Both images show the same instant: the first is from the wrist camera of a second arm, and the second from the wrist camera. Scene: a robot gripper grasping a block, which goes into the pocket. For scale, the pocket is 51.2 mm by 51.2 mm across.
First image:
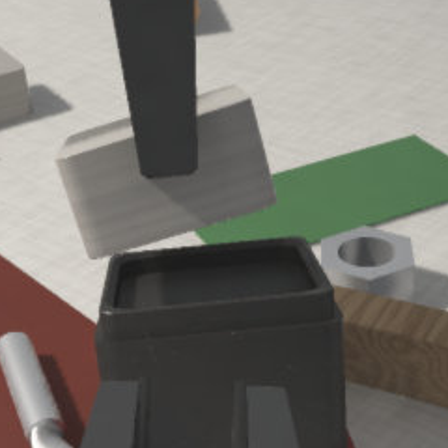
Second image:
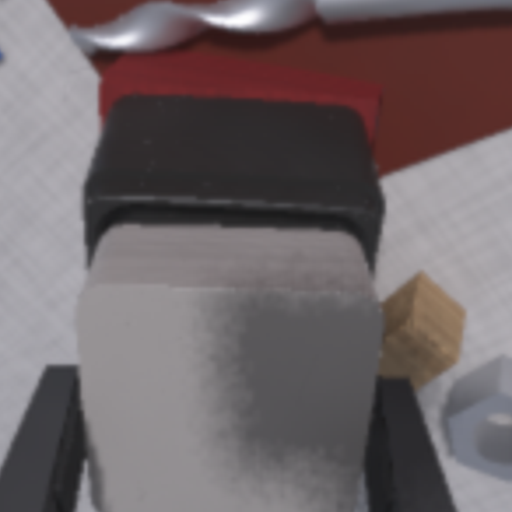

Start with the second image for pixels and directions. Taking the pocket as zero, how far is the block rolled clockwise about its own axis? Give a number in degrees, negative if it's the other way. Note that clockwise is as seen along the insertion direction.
-1
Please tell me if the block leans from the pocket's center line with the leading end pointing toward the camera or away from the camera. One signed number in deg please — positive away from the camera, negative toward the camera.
11
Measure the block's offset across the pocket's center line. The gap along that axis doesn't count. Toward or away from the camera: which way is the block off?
Toward the camera
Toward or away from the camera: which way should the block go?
Away from the camera
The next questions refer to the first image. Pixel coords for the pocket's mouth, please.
(211, 270)
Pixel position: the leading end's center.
(180, 213)
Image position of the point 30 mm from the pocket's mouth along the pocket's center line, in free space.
(201, 155)
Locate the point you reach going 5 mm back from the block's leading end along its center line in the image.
(174, 195)
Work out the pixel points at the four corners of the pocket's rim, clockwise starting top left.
(119, 254), (295, 238), (322, 288), (110, 308)
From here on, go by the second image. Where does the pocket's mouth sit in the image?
(227, 318)
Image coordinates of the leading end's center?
(227, 343)
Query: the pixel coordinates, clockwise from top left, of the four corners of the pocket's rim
(100, 209), (366, 223), (332, 409), (112, 398)
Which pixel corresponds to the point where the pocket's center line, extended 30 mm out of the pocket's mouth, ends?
(223, 422)
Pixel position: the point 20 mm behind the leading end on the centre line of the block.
(226, 403)
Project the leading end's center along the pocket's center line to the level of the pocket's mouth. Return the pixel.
(229, 293)
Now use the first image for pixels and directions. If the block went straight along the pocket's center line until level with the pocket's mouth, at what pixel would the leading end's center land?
(185, 272)
